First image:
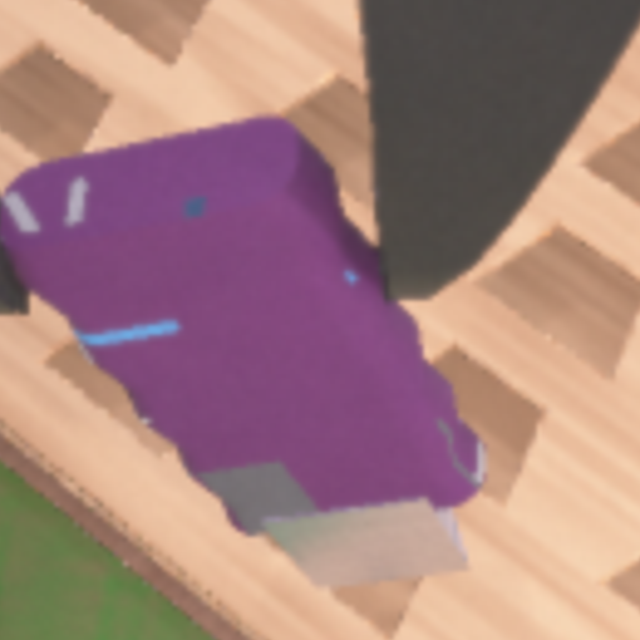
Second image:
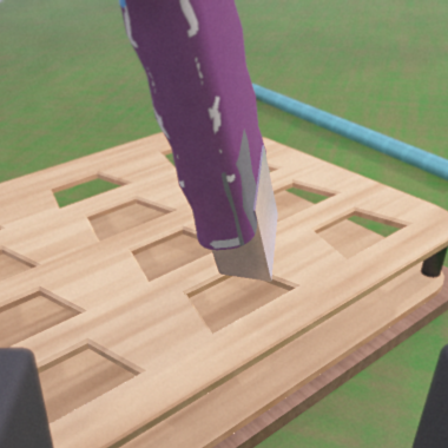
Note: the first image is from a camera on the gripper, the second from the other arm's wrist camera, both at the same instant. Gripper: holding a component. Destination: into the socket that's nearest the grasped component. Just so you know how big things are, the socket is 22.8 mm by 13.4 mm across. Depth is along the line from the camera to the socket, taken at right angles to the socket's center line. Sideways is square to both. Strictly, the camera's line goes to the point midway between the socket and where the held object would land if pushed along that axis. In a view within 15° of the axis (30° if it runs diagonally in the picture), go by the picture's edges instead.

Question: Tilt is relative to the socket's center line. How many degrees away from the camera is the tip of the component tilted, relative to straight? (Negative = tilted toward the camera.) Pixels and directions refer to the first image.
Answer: -14°
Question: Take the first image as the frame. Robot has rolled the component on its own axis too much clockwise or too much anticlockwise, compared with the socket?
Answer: anticlockwise
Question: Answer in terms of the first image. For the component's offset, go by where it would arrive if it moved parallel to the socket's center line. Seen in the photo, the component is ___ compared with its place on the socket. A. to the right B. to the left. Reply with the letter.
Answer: A
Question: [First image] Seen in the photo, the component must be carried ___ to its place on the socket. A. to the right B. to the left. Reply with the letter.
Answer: B
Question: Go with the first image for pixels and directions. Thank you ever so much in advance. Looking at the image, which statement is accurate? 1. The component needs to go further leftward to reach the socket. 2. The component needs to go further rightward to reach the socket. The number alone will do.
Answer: 1
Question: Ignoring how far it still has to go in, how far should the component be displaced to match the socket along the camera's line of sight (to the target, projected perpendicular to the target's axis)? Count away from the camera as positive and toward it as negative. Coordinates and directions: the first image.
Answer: +4.3 mm
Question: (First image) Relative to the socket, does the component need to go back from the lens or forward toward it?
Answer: Back from the lens, 4.3 mm.
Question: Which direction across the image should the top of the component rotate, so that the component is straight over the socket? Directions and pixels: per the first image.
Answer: Right
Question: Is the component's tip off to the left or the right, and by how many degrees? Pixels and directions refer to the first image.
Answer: The right, 7°
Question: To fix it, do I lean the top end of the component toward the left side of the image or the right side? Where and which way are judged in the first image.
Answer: Right side
